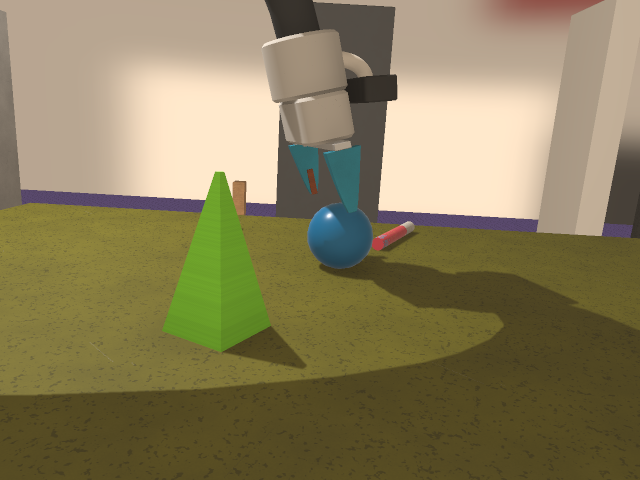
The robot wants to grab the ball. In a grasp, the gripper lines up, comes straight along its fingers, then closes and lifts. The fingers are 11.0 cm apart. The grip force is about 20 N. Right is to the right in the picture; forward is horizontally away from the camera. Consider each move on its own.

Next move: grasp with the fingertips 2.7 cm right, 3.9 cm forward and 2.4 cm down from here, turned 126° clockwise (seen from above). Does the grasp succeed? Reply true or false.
false

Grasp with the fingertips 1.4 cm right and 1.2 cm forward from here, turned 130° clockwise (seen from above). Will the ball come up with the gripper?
No

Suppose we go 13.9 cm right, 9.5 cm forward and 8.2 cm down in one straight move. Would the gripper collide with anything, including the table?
Yes.

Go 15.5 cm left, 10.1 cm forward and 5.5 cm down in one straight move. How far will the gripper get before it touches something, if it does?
About 15.5 cm
